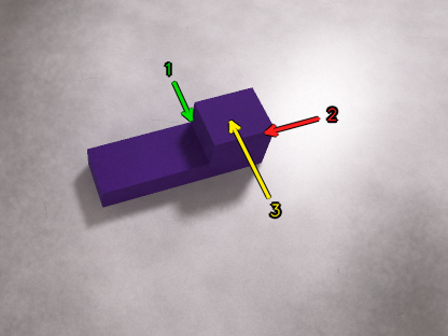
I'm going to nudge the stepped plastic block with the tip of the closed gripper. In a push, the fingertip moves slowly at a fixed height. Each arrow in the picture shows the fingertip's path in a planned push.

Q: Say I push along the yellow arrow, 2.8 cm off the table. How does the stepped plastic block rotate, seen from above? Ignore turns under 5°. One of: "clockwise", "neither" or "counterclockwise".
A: counterclockwise
